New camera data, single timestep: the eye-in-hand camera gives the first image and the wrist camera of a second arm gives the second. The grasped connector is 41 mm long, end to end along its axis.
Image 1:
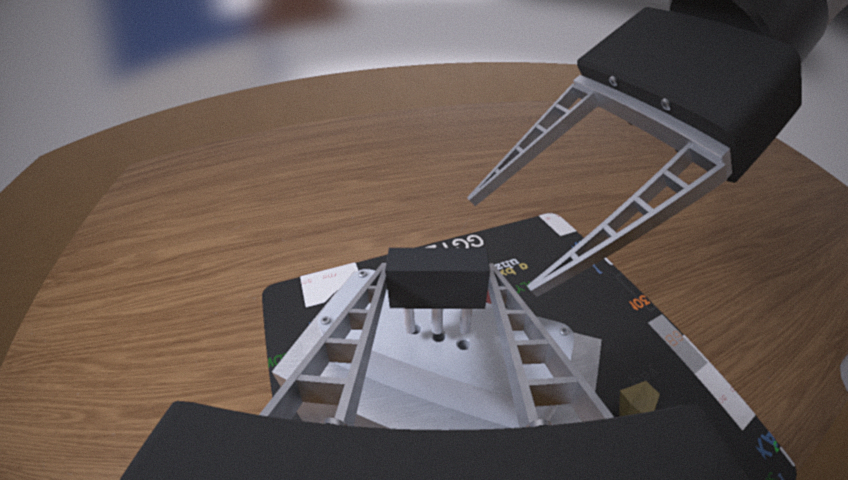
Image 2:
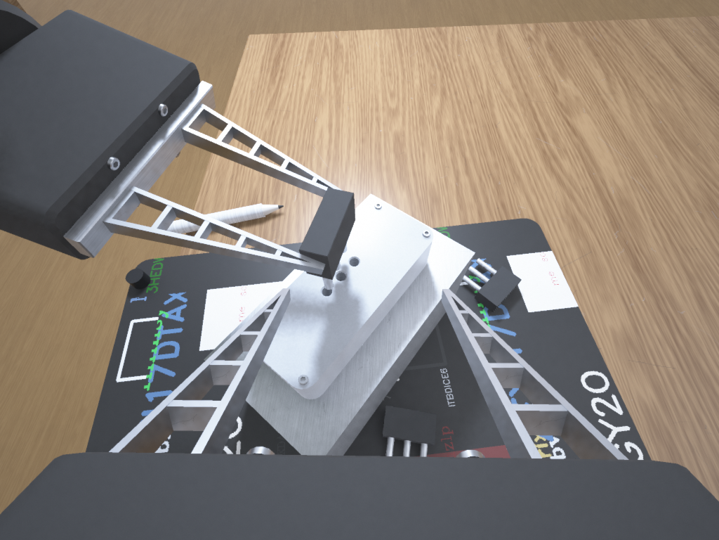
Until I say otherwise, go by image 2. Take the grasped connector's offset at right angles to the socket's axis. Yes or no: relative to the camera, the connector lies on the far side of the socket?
Yes

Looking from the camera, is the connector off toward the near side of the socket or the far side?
Far side

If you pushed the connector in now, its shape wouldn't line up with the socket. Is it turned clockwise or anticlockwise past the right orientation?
It's turned anticlockwise past it.

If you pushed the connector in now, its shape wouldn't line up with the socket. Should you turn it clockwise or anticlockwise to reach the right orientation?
Turn it clockwise.

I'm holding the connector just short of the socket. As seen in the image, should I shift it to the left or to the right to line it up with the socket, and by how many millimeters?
To the right, 1.6 mm

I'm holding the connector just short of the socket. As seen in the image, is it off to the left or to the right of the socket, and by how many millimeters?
To the left, 1.6 mm

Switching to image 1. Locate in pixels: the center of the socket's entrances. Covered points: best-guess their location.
(439, 336)

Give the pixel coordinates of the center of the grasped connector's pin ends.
(437, 329)

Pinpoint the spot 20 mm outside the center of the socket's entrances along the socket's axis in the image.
(439, 307)

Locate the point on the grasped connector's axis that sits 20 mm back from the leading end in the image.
(437, 298)

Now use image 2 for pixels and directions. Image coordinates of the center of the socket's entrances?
(340, 276)

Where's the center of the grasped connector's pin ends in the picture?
(336, 267)

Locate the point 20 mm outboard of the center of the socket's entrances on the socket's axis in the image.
(337, 257)

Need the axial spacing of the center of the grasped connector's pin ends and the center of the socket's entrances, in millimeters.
7.5

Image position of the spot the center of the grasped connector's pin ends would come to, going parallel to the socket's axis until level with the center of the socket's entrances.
(337, 273)

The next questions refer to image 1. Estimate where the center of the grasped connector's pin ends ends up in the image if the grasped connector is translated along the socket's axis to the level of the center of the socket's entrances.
(437, 340)

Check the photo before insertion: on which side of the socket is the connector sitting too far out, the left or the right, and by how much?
The left, 0.8 mm

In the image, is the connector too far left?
Yes
